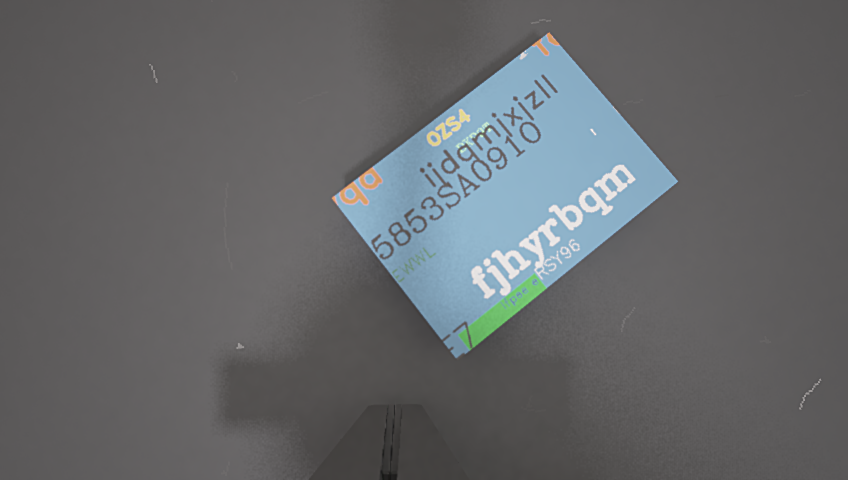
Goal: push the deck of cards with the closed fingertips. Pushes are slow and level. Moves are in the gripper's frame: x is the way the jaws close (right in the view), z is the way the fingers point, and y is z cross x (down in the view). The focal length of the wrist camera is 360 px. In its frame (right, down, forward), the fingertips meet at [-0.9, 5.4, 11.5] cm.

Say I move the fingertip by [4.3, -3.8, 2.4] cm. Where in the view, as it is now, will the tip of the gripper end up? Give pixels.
[524, 265]

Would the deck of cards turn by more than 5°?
Yes

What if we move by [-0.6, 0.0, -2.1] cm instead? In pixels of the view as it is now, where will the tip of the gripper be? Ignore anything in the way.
[368, 479]

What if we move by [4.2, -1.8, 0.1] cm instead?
[532, 363]
